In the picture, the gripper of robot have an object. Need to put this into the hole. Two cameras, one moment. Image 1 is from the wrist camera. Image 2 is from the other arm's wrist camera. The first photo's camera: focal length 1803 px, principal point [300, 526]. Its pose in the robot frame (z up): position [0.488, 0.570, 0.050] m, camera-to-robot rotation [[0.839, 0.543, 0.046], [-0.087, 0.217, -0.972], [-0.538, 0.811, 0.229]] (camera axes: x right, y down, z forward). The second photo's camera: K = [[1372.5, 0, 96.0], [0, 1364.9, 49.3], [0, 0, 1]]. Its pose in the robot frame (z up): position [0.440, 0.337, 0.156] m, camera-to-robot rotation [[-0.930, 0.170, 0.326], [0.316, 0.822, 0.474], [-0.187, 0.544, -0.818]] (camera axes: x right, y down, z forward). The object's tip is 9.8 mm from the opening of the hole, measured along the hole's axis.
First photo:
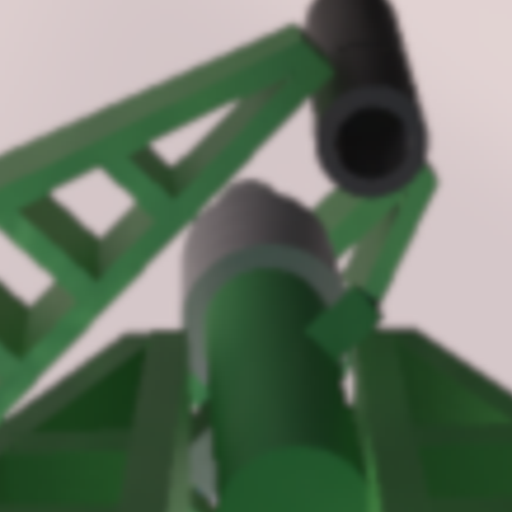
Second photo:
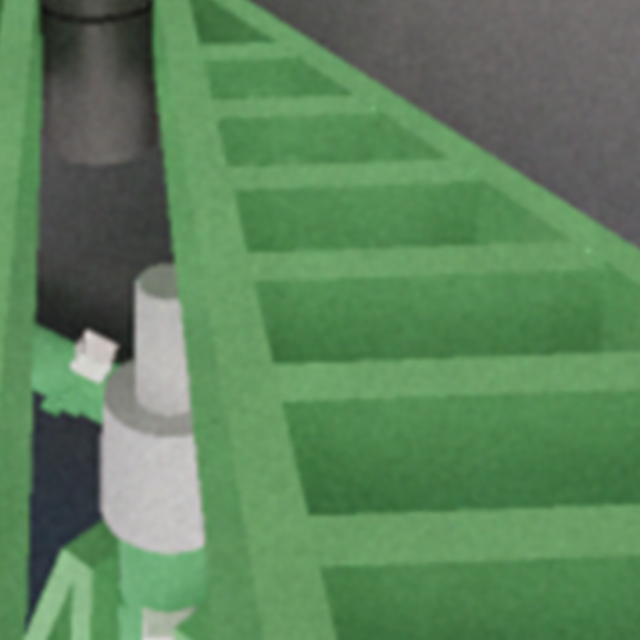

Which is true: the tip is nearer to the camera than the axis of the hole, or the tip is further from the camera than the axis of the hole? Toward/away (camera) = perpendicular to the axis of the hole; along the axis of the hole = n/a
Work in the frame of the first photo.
Further

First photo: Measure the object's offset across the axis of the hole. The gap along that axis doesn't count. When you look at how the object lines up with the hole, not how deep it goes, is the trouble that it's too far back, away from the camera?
Yes

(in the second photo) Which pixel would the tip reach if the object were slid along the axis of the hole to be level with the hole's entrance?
[167, 186]

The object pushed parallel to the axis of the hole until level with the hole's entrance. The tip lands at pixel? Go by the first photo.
[250, 174]

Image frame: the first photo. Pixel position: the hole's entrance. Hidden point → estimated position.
[372, 143]

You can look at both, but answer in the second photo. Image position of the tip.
[169, 282]

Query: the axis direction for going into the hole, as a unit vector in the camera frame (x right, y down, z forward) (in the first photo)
[-0.02, -0.50, 0.87]

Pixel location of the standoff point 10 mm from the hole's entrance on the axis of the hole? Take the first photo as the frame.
[378, 180]

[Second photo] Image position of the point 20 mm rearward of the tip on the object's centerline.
[167, 455]

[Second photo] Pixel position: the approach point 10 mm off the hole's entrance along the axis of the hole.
[104, 232]

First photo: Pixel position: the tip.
[249, 211]

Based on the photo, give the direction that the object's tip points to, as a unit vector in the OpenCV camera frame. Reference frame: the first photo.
[-0.07, -0.48, 0.88]

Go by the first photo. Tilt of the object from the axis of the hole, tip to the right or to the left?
Left

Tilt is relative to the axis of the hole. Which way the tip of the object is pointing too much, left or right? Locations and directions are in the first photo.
It points too much to the left.

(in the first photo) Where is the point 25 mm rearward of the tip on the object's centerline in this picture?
[266, 322]

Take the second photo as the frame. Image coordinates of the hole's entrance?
[101, 139]

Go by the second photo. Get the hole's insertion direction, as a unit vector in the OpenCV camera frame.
[-0.03, -0.93, -0.37]

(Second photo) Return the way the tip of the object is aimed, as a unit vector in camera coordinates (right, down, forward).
[-0.01, -0.91, -0.42]

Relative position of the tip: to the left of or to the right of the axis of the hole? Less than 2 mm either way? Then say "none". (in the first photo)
Left

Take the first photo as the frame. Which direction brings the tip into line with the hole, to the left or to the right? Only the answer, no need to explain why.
Right

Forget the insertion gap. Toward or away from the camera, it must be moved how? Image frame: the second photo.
Away from the camera

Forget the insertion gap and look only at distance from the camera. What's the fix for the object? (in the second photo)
Move it away from the camera.

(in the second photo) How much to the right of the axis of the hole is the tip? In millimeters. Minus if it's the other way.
5.9

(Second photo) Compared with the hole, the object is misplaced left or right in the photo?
Right
